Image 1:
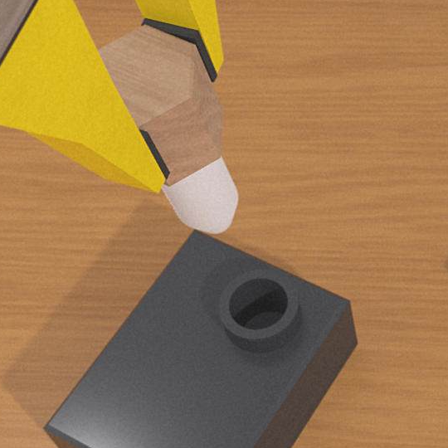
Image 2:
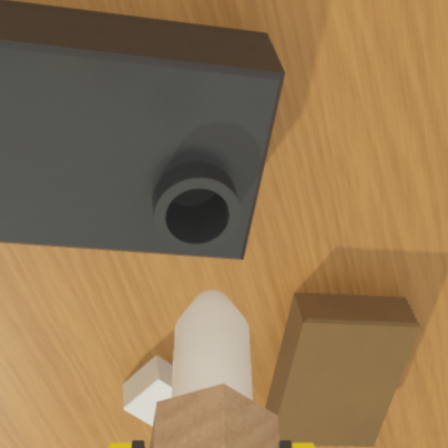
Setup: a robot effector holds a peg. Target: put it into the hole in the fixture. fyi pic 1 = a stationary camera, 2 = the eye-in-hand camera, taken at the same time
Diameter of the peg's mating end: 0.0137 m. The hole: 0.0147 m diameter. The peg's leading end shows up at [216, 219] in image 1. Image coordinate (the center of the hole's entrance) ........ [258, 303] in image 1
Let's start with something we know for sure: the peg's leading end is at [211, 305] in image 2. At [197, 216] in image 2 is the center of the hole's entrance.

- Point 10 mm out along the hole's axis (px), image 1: [251, 282]
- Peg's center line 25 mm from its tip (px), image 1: [185, 160]
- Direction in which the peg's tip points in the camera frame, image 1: [0.10, 0.42, 0.90]
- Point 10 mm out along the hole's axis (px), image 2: [202, 241]
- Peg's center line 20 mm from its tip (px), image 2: [211, 375]
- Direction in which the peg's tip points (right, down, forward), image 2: [0.00, -0.67, 0.75]
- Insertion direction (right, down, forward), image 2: [-0.11, -0.67, 0.74]
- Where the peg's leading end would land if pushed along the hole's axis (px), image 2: [193, 205]
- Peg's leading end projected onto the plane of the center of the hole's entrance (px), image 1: [245, 303]

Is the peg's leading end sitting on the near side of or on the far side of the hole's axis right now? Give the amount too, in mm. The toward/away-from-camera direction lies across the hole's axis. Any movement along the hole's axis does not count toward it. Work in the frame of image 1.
1.3 mm to the far side

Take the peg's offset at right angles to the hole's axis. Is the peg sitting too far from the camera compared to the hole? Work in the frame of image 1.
Yes

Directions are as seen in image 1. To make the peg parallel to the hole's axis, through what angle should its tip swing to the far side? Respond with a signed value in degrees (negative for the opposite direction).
-5

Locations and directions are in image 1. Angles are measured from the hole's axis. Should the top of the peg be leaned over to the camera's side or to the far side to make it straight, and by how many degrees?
To the far side, 5 degrees.

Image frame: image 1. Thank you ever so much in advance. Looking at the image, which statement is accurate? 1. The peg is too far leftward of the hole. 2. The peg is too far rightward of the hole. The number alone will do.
1

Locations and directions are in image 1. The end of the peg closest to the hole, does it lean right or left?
It leans right.

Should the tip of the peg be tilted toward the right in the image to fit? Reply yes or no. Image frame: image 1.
no
